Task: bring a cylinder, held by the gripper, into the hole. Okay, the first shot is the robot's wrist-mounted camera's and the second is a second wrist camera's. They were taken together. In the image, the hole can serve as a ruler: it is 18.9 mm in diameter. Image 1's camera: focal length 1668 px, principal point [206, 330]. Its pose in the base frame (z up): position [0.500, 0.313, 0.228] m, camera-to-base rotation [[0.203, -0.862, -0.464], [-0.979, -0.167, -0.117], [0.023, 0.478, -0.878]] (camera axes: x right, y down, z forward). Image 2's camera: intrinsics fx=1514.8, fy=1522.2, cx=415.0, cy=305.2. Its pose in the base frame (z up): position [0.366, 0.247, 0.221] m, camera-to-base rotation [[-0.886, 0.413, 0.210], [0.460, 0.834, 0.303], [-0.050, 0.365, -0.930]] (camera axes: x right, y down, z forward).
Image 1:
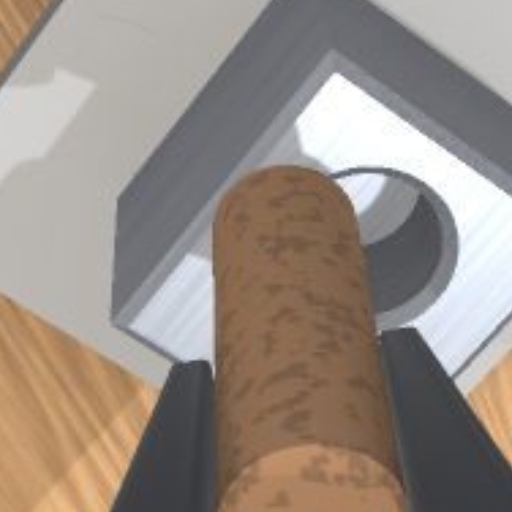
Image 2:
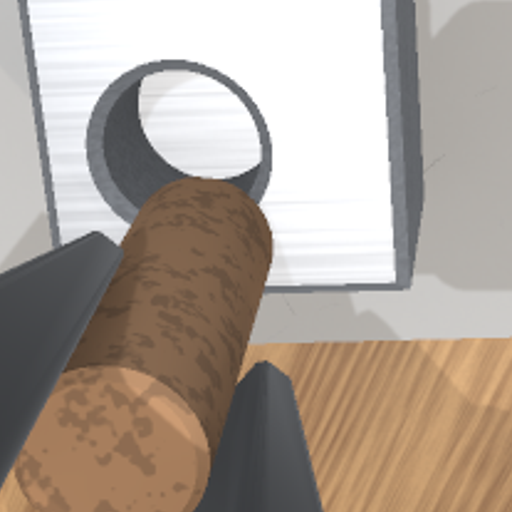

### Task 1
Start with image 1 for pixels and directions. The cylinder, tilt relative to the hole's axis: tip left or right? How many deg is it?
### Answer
2° right
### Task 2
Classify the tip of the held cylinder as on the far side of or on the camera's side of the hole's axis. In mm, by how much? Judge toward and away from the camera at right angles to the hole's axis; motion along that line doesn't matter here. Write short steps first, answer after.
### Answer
Image 1: tip at [284, 226], hole at [365, 252]
Image 2: tip at [203, 242], hole at [179, 153]
Let g be the gap along the axis, d the offset away from image 1's camera, and s the offset to the right in image 1
s ≈ -8.7 mm
In image 1 it looks -5.1 mm out along the axis: 0.45 g + 0.89 d + 0.04 s = -5.1
In image 2 it looks 6.9 mm out along the axis: 0.33 g - 0.94 d - 0.03 s = 6.9
Solving: g = 2.0 mm, d = -6.4 mm
Answer: 6.4 mm to the camera's side
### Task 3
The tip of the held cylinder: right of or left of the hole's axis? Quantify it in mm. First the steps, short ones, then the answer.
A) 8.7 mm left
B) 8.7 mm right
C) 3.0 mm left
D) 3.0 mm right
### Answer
Tip at [284, 226], hole at [365, 252]
Gap along the axis ≈ 2.0 mm
Pushed straight in, it lands at [283, 219]
Its miss has a component of 73.9 px left
Scale that way ≈ 8.53 px/mm
Offset = 73.9 / 8.53 = 8.7 mm
Answer: A
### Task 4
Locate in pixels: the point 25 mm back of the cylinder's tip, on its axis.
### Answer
[295, 337]
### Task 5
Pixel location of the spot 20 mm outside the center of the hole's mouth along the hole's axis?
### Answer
[385, 333]
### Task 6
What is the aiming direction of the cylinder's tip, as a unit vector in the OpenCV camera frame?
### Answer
[0.00, -0.51, 0.86]
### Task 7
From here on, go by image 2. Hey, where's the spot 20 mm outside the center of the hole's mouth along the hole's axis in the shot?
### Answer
[142, 204]
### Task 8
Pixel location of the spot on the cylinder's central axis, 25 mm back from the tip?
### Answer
[170, 320]
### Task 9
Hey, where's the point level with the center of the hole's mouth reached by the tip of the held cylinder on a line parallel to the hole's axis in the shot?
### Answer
[206, 237]
